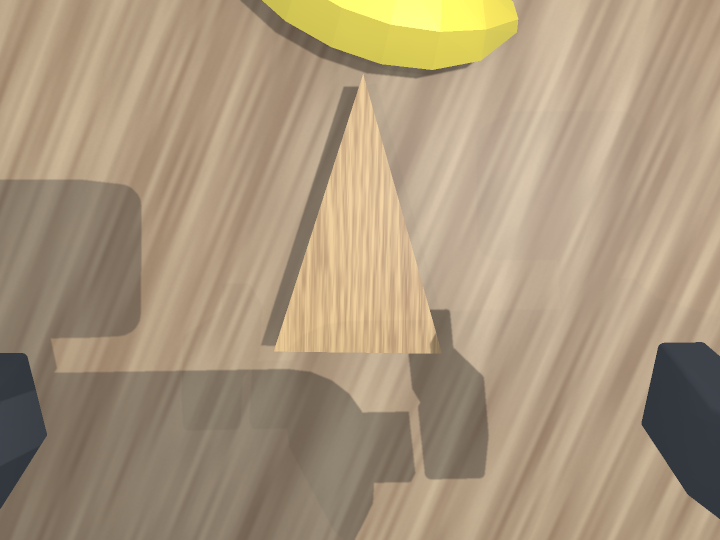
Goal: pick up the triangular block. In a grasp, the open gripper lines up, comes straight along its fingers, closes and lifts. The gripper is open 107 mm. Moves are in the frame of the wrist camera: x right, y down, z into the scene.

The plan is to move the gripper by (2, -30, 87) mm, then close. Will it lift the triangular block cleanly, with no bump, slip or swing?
Yes.

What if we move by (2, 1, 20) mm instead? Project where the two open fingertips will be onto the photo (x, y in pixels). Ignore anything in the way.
(97, 385) and (618, 376)

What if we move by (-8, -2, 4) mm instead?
(5, 381) and (597, 372)

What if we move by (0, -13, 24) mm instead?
(94, 312) and (599, 305)

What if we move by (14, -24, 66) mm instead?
(208, 263) and (597, 258)

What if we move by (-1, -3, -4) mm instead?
(19, 385) and (650, 374)

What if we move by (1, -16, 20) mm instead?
(92, 299) and (612, 292)
